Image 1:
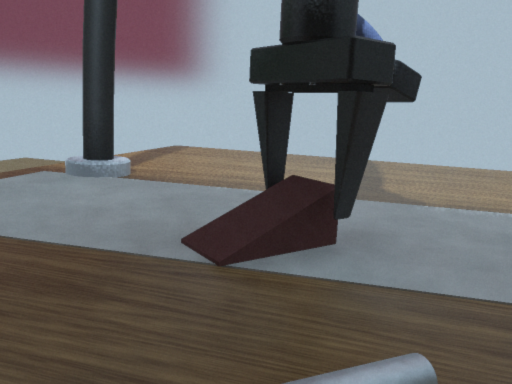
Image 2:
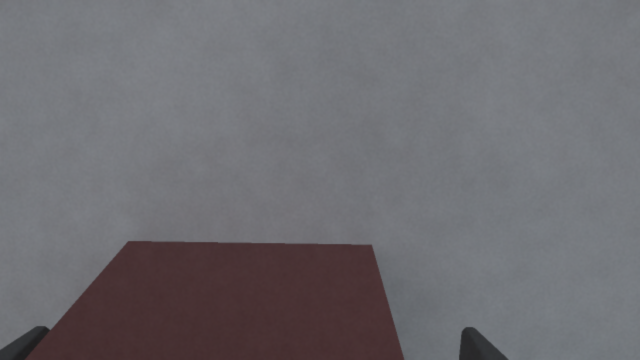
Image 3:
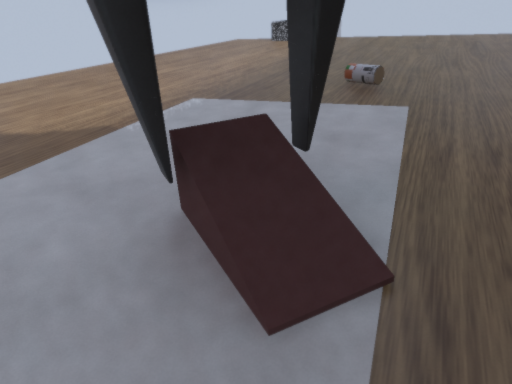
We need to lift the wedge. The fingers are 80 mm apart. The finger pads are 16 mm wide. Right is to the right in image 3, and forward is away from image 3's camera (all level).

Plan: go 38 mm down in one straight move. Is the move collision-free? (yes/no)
no
